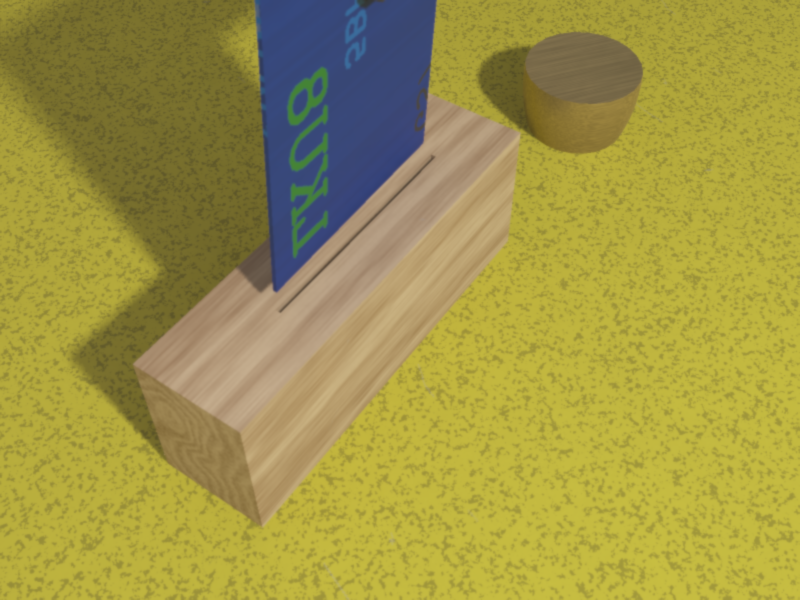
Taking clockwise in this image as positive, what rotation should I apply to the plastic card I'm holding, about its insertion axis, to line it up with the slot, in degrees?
+2.8°
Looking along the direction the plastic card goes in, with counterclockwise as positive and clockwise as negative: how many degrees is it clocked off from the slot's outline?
2.8°
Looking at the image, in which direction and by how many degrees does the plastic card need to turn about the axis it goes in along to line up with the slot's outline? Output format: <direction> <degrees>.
clockwise 2.8
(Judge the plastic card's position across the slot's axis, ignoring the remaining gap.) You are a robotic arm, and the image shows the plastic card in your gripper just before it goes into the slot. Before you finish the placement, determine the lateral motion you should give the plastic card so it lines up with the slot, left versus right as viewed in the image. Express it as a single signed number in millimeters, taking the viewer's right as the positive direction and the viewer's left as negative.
+1 mm
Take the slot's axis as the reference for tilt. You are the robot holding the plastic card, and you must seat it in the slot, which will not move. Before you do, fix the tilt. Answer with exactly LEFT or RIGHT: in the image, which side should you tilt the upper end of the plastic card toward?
LEFT
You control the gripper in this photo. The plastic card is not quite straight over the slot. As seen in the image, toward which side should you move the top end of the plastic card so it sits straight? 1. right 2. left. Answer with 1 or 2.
2
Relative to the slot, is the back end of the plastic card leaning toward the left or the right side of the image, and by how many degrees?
Toward the right side, 3.4 degrees
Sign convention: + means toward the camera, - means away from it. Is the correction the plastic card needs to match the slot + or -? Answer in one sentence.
The correction is +.
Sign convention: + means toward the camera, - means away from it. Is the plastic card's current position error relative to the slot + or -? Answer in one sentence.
The error is -.
